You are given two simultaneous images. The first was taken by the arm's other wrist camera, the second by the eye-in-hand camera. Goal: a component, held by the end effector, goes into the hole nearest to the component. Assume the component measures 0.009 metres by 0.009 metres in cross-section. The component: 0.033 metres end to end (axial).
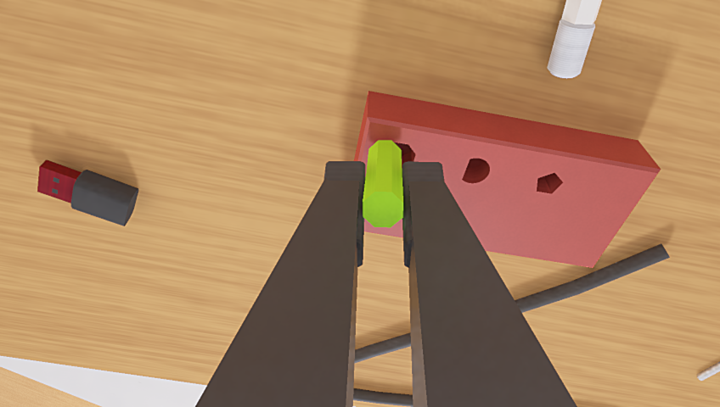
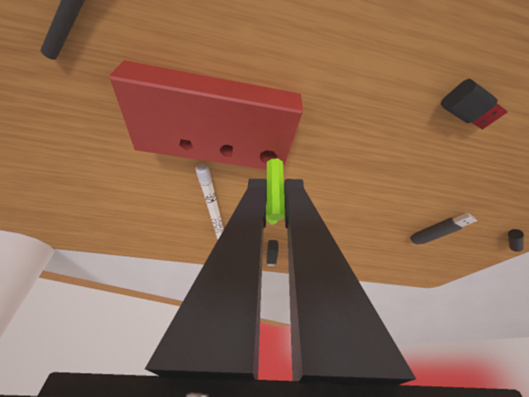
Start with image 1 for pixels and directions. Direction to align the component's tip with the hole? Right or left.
Right

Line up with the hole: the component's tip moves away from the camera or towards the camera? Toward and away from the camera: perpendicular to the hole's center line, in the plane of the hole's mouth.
Away

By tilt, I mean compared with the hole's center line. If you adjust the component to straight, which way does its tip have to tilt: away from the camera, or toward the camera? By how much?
Toward the camera, 11.5 degrees

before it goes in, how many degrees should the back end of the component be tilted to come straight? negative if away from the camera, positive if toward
-11.5°
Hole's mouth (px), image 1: (397, 157)
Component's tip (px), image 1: (384, 155)
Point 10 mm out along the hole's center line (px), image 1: (398, 177)
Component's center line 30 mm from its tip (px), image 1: (383, 203)
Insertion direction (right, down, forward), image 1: [0.03, -0.62, 0.78]
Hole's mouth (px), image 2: (268, 157)
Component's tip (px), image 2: (274, 163)
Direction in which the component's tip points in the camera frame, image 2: [0.00, -0.89, 0.45]
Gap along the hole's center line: 2.6 mm
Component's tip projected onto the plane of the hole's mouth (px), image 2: (274, 160)
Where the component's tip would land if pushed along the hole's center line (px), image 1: (384, 150)
